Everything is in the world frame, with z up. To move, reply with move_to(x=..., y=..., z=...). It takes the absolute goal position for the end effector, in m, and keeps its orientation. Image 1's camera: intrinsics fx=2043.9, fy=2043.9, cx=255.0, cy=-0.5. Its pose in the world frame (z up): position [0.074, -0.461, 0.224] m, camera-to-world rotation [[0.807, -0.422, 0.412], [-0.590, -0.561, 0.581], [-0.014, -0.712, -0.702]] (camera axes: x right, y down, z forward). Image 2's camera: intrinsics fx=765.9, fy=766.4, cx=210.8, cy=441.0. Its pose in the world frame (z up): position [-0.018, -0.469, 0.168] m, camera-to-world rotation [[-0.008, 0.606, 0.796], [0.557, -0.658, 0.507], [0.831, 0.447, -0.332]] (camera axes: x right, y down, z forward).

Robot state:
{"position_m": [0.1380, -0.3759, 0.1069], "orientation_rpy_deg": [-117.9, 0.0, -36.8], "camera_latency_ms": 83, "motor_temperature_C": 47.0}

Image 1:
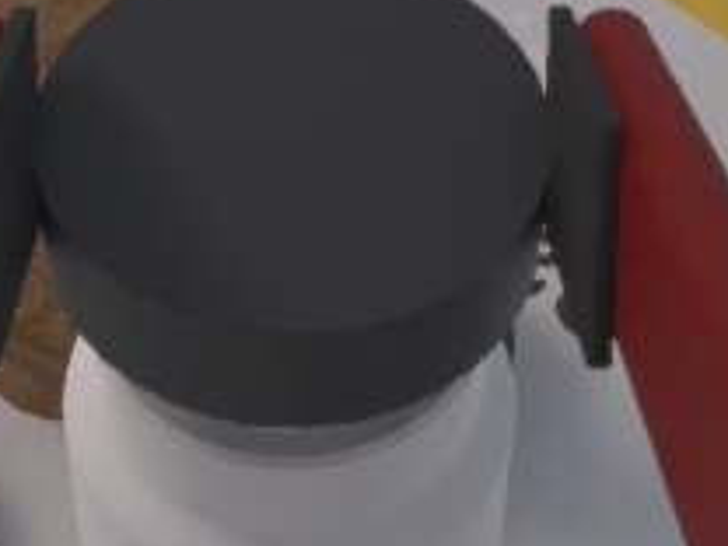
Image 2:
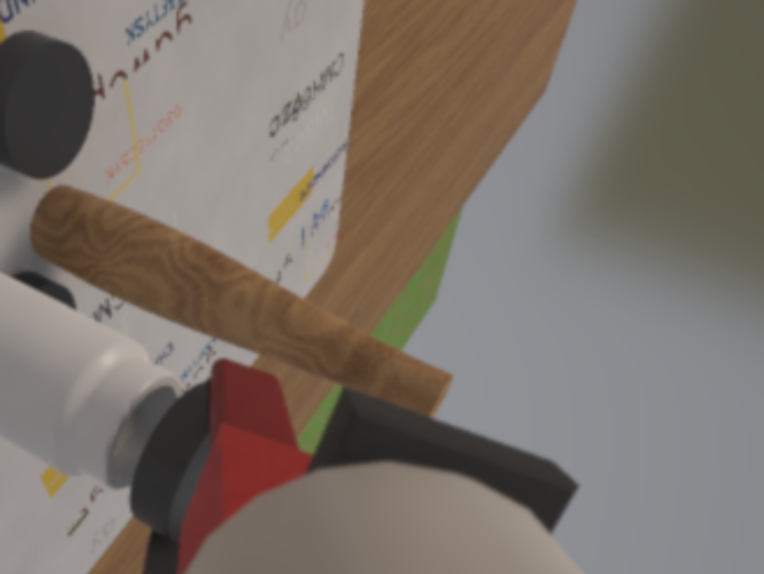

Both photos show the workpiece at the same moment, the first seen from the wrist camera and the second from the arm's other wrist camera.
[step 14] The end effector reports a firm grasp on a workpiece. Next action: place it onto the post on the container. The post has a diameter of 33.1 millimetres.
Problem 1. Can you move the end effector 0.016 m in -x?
move_to(x=0.1220, y=-0.3759, z=0.1069)
